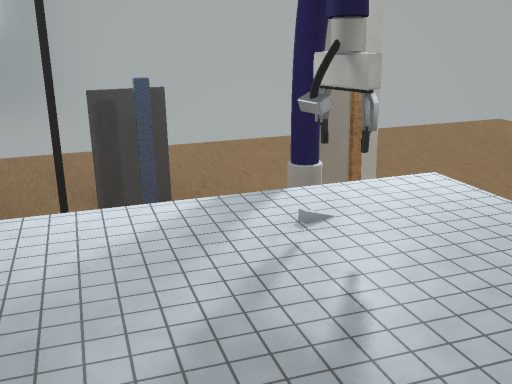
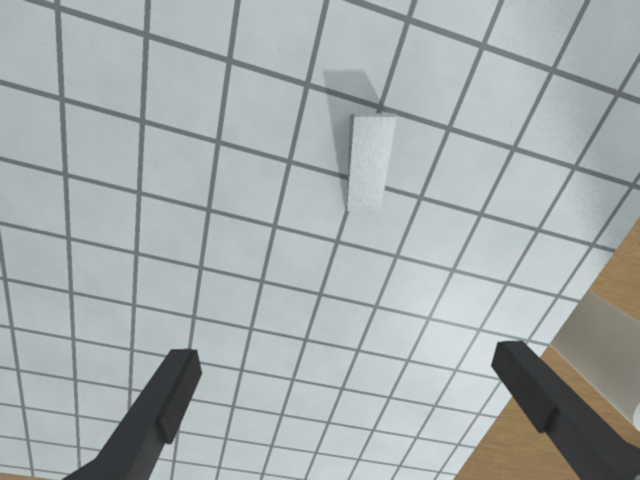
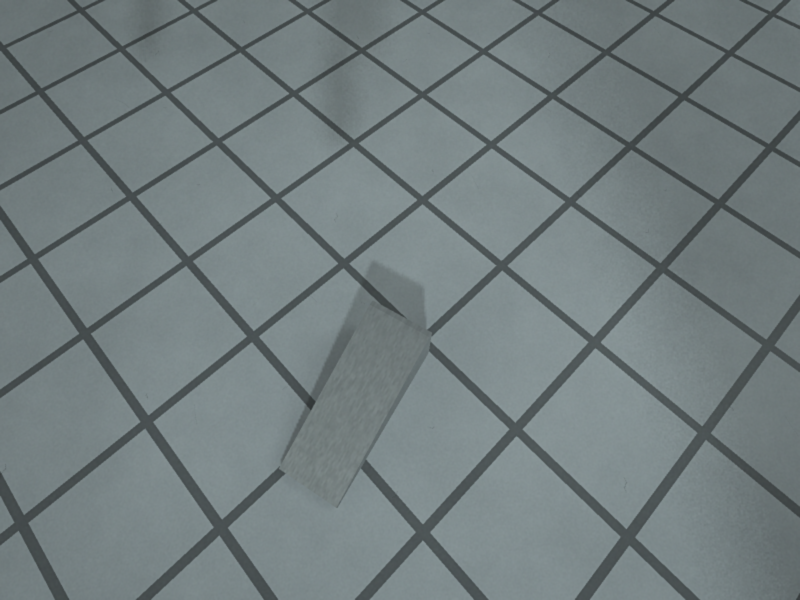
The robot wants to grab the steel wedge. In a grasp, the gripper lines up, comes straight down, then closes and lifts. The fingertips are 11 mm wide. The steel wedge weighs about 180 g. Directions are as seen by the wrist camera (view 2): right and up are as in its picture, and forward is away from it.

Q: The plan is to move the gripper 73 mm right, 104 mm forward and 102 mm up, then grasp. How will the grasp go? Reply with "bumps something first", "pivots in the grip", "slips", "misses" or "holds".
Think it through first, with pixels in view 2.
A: Open fingertips: [369, 147] and [510, 145]
Their height above the table: 4 mm
Way in: a finger hits the steel wedge at [370, 141].
Answer: bumps something first

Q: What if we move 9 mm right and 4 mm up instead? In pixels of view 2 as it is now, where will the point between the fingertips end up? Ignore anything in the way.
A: [376, 343]

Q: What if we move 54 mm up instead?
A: [347, 194]

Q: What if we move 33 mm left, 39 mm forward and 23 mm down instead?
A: [268, 373]

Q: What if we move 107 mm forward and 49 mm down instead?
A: [333, 366]
